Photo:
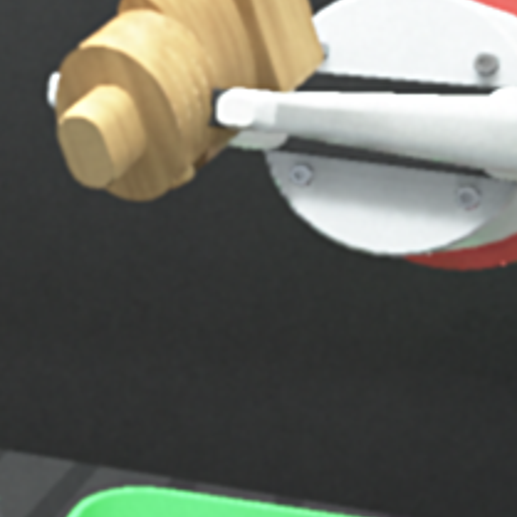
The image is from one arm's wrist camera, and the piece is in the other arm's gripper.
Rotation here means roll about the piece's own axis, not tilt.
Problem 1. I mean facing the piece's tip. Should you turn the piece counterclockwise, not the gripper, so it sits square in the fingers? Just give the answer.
no

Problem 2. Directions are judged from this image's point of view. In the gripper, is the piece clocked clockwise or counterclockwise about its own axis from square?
counterclockwise

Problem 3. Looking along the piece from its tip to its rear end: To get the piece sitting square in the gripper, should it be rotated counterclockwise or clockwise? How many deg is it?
15 deg clockwise

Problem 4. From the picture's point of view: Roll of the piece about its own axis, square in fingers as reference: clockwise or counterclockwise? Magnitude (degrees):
15 deg counterclockwise
